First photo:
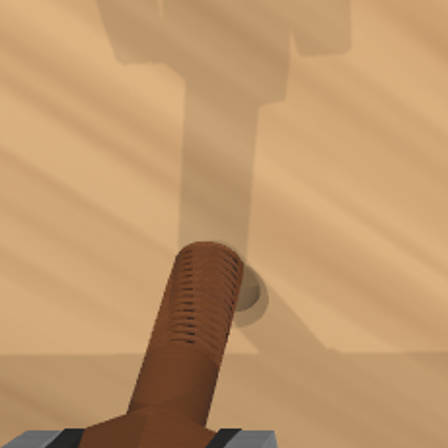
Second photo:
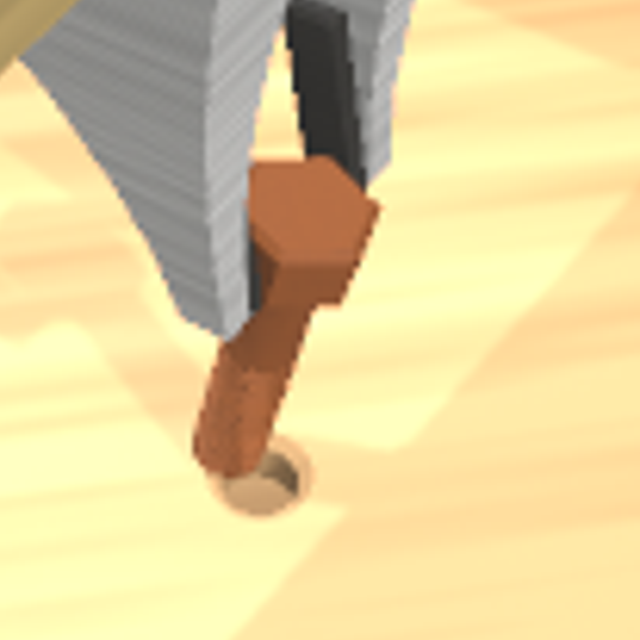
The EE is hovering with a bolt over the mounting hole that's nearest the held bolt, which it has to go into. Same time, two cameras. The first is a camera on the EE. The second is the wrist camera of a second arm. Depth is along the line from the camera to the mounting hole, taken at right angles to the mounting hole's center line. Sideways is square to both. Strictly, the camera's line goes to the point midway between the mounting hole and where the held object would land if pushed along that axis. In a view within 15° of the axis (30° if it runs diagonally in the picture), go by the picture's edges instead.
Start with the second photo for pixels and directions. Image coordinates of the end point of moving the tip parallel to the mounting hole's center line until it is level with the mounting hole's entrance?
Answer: (226, 452)
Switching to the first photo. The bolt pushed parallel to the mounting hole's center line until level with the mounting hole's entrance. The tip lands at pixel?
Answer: (212, 261)
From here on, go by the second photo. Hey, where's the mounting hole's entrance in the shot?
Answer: (259, 474)
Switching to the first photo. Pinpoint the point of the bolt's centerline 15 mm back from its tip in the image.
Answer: (178, 376)
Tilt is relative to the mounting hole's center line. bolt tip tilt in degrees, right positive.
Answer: -9
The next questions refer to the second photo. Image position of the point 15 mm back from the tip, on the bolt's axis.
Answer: (264, 334)
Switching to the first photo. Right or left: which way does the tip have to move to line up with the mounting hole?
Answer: right
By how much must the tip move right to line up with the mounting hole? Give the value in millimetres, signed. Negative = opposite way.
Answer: 2.0
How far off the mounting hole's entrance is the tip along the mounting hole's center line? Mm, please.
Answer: 0.6 mm
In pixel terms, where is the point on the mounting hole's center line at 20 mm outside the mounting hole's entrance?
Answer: (140, 429)
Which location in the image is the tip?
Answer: (210, 265)
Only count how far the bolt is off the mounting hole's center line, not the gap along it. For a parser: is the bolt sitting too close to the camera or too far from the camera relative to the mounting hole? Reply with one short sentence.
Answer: It is too close to the camera.
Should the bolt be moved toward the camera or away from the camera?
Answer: away from the camera
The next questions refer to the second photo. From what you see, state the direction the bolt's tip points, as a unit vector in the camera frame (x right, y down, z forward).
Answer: [-0.11, 0.53, 0.84]
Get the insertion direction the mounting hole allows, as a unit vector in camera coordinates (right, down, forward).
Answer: [0.05, 0.51, 0.86]
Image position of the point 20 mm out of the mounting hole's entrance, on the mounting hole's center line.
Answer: (270, 326)
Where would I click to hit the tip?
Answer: (227, 448)
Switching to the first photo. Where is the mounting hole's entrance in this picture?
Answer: (221, 291)
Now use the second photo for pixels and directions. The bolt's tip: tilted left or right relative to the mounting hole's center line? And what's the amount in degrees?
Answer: 9° left
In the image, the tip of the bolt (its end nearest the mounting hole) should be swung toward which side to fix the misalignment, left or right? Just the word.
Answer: right
